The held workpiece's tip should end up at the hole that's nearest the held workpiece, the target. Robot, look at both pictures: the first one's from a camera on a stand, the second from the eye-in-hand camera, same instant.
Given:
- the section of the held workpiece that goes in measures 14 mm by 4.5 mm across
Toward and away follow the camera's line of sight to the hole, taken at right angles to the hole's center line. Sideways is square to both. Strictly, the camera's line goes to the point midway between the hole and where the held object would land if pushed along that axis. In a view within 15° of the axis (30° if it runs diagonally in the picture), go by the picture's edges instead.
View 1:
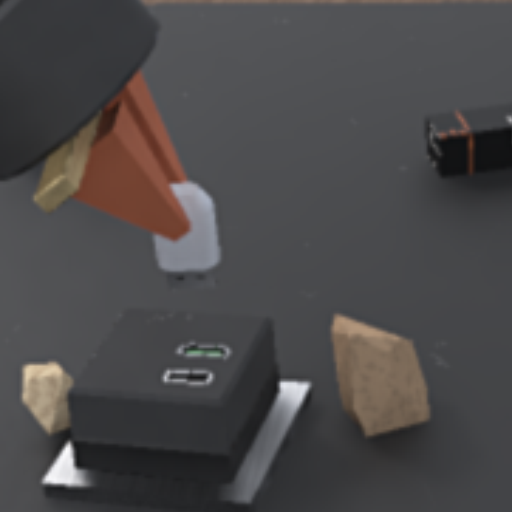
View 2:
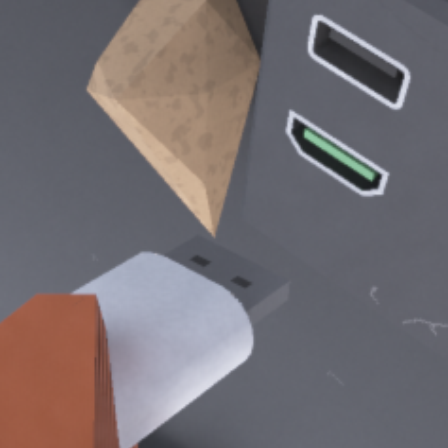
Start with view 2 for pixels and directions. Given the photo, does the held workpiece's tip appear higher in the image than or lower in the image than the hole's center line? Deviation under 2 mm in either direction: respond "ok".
lower
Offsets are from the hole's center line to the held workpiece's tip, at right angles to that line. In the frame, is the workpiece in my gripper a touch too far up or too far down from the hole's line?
down
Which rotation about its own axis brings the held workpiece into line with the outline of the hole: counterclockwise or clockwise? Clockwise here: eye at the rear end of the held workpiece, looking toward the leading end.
clockwise
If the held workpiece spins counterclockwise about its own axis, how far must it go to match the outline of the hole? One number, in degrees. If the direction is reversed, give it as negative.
-13
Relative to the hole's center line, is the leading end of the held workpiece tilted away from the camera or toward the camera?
away
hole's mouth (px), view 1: (204, 350)
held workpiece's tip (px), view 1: (192, 284)
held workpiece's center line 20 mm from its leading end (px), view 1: (184, 231)
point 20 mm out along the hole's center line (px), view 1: (198, 291)
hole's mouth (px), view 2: (334, 158)
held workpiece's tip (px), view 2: (243, 271)
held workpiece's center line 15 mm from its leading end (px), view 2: (156, 329)
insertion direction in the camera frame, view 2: [0.58, -0.61, 0.54]
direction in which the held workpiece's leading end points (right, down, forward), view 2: [0.57, -0.45, 0.68]
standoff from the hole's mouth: 21.5 mm
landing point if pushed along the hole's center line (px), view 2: (346, 176)
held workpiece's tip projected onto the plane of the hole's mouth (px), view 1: (199, 347)
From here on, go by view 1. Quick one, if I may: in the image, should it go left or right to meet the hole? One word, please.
right
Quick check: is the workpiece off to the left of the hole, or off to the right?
It's off to the left.
